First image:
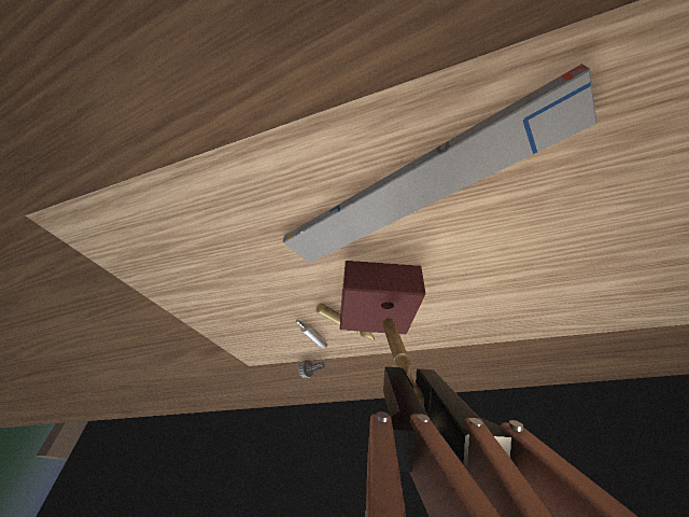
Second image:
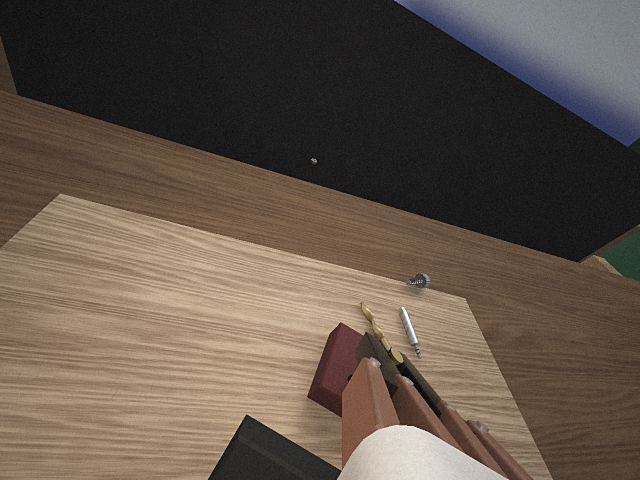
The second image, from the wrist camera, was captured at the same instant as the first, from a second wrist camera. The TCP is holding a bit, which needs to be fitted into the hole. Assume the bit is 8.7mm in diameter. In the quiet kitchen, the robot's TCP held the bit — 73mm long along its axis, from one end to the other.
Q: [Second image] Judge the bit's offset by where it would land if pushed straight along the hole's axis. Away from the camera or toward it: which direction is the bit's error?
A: Away from the camera.

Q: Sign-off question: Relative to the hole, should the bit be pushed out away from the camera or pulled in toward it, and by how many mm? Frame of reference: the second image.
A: In toward the camera, 4.4 mm

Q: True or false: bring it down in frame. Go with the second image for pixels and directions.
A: True

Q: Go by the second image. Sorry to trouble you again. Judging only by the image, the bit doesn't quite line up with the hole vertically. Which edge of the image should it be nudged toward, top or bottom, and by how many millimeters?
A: Bottom, 3.9 mm

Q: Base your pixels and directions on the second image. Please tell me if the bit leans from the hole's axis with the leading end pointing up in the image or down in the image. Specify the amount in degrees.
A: up, 4°

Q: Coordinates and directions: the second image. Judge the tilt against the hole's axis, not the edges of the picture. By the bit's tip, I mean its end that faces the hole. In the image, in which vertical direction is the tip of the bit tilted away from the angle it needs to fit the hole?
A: Up

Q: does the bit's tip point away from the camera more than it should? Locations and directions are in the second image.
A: yes

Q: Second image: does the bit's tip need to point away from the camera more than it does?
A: no

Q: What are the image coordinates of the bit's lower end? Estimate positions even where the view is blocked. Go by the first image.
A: (387,322)

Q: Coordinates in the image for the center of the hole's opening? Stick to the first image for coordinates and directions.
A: (387,305)

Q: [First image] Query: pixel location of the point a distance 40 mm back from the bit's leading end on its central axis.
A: (405,369)

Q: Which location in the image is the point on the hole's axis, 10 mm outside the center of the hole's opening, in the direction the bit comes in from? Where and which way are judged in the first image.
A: (388,318)

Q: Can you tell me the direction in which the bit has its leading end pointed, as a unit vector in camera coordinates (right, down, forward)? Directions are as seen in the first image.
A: [-0.12, -0.48, 0.87]

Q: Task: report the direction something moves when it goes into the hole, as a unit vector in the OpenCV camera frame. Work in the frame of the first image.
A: [0.05, -0.75, 0.66]

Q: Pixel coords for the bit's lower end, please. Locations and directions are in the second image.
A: (360,368)

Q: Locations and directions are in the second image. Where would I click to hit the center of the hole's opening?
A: (353,381)

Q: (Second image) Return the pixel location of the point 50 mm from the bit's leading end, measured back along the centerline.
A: (382,360)

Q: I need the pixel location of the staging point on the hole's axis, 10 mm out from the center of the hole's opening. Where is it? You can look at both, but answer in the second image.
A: (359,376)

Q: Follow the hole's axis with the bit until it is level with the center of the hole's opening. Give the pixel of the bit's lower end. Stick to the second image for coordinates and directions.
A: (354,373)

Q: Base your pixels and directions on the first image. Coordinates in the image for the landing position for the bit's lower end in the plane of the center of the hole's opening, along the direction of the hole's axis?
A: (387,310)
